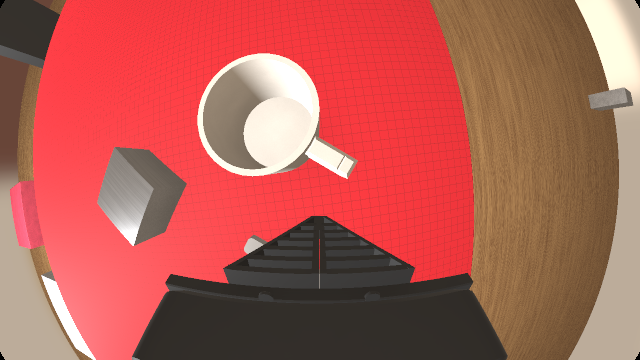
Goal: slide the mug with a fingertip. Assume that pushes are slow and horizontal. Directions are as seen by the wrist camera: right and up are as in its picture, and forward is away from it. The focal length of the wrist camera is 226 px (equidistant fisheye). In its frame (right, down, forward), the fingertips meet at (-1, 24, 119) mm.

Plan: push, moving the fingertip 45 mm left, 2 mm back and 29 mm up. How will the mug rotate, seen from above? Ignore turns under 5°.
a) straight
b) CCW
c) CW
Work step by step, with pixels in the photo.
The push goes from (319, 224) to (236, 169).
In the photo, it goes mostly left.
The center of mass is at (278, 129). Projected to the push's height, it's at (265, 117).
The push's line passes below the center of mass.
Pushing left, below the center of mass, turns it clockwise.
Answer: c

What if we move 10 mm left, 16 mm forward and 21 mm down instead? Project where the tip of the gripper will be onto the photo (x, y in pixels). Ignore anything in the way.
(303, 251)

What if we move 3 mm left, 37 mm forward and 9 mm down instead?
(314, 226)

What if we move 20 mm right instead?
(356, 223)

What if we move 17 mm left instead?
(286, 223)

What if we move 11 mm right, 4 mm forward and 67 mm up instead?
(338, 104)

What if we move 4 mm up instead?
(319, 216)

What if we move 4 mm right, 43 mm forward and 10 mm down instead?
(325, 225)
